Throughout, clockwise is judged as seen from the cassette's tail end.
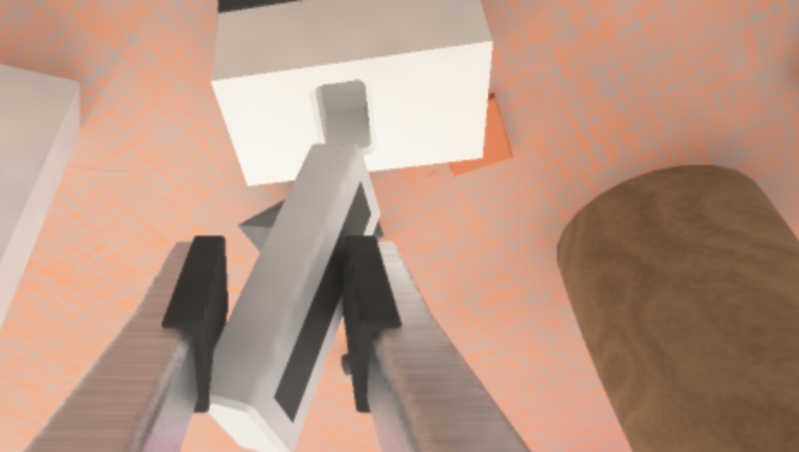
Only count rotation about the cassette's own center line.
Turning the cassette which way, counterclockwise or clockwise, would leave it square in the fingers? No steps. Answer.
Clockwise

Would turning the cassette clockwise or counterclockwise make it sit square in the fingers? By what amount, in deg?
18° clockwise
